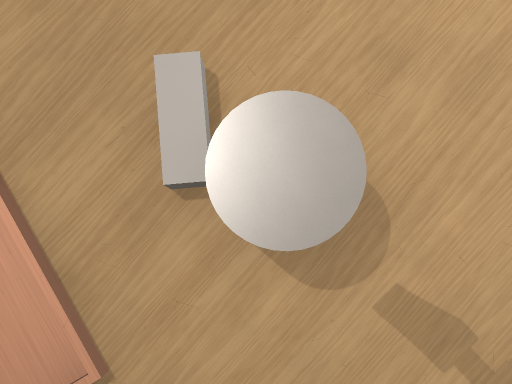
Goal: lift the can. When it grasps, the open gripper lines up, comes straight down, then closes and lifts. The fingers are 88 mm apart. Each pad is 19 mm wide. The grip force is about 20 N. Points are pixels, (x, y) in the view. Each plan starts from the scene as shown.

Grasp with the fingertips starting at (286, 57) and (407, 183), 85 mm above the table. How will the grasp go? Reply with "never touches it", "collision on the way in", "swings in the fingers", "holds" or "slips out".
slips out

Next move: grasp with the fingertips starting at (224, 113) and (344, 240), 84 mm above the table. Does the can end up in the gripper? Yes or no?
Yes

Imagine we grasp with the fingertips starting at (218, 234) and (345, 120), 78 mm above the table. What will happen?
It's held firmly, and lifts cleanly.

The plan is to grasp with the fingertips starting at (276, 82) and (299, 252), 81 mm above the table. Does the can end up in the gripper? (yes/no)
yes

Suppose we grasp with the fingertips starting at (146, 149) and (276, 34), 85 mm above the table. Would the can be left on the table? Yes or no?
Yes

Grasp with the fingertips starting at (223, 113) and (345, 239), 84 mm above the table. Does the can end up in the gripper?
Yes

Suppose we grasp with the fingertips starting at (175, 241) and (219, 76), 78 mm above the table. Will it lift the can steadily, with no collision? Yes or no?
No

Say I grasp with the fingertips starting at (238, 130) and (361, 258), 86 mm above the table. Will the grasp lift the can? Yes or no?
No

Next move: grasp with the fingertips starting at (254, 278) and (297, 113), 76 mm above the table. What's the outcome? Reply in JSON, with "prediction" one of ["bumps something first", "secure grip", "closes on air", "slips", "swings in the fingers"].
{"prediction": "bumps something first"}

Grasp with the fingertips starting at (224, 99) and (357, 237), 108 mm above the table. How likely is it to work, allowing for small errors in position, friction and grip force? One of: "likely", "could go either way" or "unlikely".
could go either way

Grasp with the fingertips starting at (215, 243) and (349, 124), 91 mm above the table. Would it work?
Yes

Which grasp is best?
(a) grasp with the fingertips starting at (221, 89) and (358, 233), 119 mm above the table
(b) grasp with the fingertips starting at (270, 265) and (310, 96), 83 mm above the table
(b)
